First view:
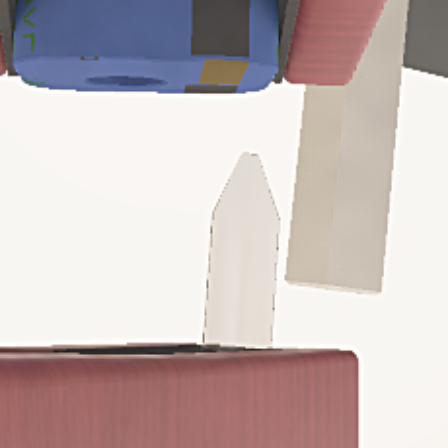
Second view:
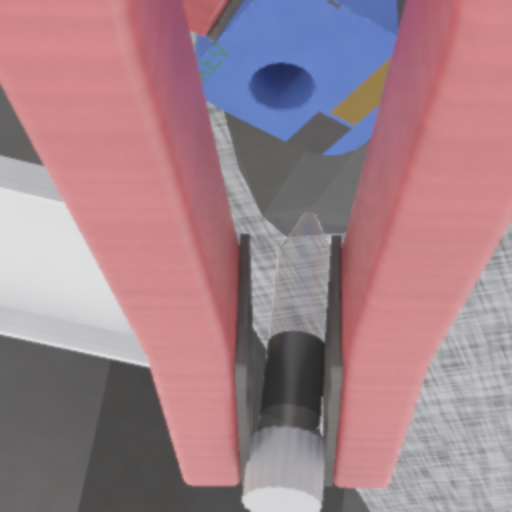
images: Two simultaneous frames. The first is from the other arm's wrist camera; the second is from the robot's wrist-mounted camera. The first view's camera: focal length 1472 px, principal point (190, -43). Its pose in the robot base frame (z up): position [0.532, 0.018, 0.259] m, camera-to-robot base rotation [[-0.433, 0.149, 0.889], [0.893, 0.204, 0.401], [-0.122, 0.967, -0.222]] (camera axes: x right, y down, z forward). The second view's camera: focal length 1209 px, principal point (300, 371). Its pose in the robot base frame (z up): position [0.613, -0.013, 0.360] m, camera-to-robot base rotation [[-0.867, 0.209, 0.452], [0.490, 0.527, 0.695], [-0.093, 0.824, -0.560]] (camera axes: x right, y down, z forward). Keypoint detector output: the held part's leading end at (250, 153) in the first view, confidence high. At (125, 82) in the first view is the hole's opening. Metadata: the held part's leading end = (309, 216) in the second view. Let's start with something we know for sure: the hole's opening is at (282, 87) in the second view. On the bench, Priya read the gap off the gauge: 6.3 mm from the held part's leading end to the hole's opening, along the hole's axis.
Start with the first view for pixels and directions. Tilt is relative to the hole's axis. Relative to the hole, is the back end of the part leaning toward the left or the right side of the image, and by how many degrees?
Toward the left side, 3 degrees

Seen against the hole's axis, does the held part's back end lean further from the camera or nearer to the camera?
Further

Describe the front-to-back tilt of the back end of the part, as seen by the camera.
Leaning away from the camera

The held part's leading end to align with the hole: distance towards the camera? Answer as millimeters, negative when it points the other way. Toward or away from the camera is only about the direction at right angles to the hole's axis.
14.0

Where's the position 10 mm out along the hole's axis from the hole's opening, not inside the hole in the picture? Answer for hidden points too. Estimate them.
(122, 173)

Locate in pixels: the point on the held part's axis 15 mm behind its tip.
(241, 283)

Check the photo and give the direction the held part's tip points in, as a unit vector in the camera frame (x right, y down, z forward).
[0.08, -0.98, 0.18]

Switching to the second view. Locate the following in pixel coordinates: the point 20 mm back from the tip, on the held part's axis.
(298, 331)

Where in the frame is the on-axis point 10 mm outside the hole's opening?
(280, 144)

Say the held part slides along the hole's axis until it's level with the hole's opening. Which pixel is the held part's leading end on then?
(309, 182)

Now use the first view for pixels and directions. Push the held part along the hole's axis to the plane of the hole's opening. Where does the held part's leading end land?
(250, 100)
